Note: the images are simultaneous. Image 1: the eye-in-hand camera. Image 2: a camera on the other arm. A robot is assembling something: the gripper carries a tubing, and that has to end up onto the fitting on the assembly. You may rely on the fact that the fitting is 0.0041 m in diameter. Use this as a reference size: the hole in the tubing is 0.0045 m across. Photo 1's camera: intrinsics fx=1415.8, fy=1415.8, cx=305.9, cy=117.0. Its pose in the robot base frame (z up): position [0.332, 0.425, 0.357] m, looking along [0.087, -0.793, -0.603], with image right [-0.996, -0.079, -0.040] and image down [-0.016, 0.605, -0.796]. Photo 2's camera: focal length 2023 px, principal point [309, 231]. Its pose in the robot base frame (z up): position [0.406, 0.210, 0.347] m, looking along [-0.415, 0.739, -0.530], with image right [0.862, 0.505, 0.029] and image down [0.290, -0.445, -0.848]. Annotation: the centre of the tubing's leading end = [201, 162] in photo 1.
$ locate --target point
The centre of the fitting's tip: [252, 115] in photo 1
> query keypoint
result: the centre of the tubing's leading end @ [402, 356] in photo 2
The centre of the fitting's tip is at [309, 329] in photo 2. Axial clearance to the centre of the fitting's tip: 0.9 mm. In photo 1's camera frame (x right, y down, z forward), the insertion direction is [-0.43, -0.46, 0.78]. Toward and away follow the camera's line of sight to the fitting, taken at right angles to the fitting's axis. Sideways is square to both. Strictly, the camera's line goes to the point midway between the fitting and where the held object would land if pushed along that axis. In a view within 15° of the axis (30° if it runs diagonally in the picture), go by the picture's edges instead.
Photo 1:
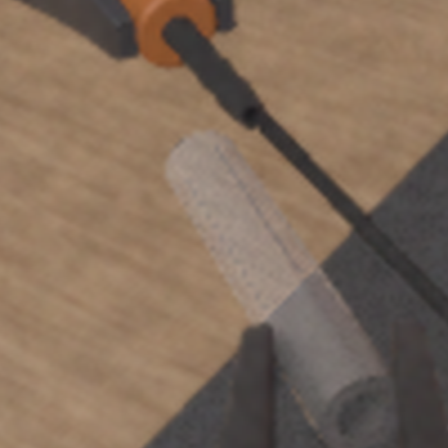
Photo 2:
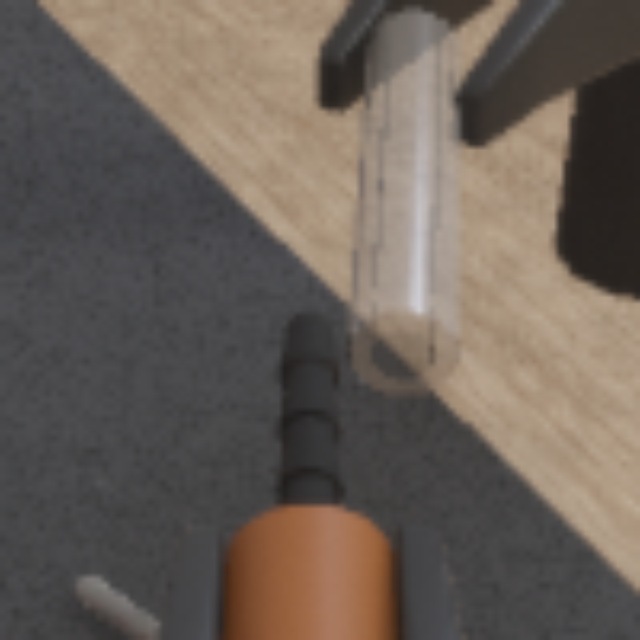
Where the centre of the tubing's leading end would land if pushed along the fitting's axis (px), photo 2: [402, 364]
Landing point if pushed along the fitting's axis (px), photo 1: [198, 158]
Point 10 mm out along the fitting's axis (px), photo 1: [293, 162]

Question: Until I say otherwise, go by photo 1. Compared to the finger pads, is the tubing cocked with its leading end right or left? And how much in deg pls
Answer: Left, 22°
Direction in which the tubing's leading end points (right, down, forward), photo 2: [-0.06, 0.60, -0.80]
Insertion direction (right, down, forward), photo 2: [0.00, 0.60, -0.80]
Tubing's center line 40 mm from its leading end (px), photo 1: [360, 411]
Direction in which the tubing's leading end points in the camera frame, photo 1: [-0.38, -0.47, 0.79]
